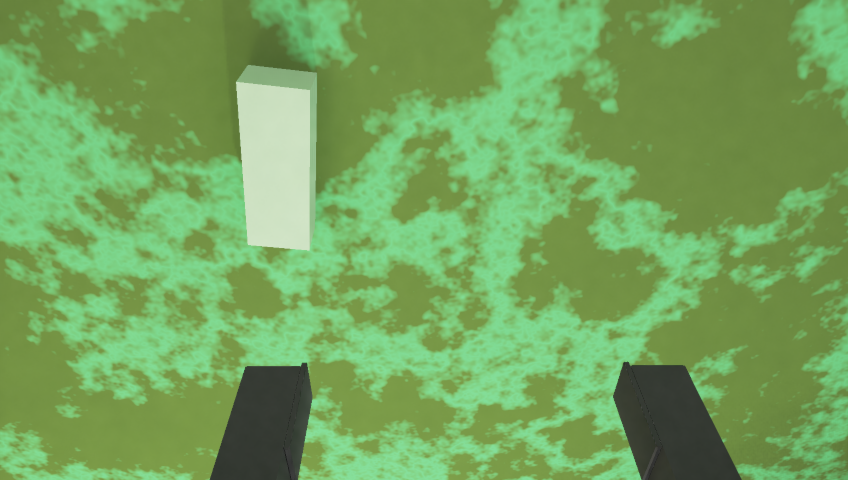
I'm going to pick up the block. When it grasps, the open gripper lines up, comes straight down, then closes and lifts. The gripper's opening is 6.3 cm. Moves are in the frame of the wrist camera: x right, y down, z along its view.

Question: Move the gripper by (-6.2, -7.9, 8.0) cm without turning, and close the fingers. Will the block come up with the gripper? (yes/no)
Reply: yes

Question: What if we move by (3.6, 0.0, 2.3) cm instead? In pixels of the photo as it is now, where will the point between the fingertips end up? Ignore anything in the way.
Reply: (605, 356)

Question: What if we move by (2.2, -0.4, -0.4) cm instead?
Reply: (576, 366)

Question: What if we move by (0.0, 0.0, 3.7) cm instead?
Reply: (454, 345)

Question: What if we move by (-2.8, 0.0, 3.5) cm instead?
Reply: (350, 347)

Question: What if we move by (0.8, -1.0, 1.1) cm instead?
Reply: (495, 324)

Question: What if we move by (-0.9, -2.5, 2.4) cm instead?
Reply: (420, 255)

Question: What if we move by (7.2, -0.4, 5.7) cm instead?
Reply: (686, 322)

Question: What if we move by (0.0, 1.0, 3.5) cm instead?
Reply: (455, 385)
